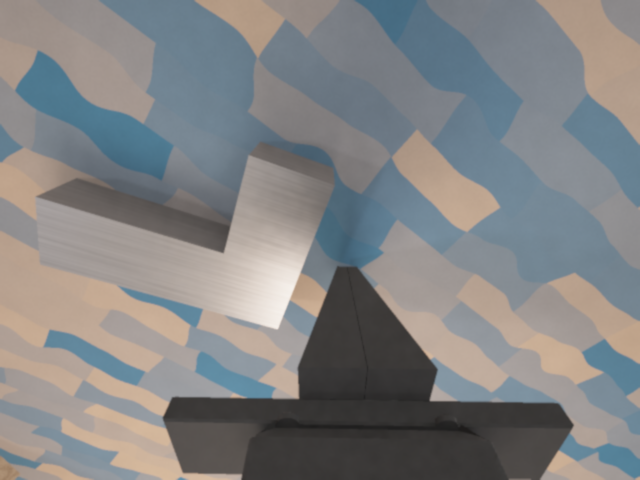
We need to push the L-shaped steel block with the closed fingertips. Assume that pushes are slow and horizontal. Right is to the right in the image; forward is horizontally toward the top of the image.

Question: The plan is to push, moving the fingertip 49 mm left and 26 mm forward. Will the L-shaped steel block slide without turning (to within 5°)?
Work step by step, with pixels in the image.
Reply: The push goes from [346, 278] to [220, 222].
In the image, it goes mostly left.
The center of mass is at [207, 243]. Projected to the push's height, it's at [211, 237].
The push's line passes above the center of mass.
Pushing left, above the center of mass, turns it counterclockwise.
Answer: No.

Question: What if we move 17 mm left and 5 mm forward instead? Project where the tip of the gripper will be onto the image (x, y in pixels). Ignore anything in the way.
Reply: [305, 268]
